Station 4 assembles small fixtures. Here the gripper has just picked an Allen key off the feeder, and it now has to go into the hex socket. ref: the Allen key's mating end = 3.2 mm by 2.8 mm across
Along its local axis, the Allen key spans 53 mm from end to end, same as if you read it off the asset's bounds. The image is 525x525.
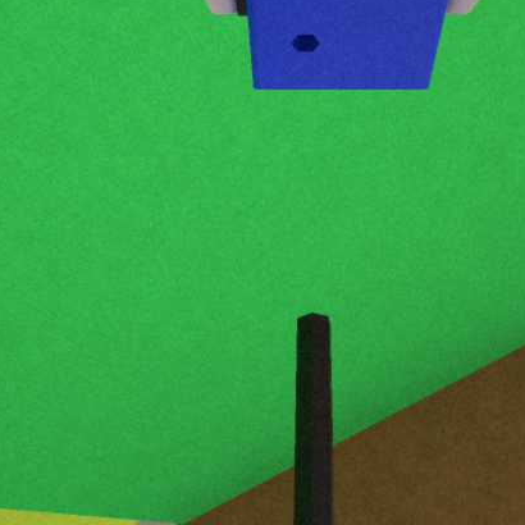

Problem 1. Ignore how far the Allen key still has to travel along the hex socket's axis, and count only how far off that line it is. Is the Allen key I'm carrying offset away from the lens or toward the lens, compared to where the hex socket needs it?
It's offset toward the lens.

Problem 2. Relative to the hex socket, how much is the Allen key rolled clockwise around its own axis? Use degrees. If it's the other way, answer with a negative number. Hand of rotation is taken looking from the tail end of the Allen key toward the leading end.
21.9

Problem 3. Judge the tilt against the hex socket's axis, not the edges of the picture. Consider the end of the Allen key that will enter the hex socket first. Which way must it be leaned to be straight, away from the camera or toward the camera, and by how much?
Toward the camera, 6.0°

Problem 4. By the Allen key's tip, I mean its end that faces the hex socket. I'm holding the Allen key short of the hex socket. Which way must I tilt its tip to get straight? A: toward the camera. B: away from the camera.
A
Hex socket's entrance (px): (305, 43)
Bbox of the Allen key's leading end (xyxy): [297, 311, 330, 328]
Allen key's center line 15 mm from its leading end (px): (314, 516)
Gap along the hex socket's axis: 35.1 mm
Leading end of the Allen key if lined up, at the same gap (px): (307, 325)
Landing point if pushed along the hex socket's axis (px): (309, 36)
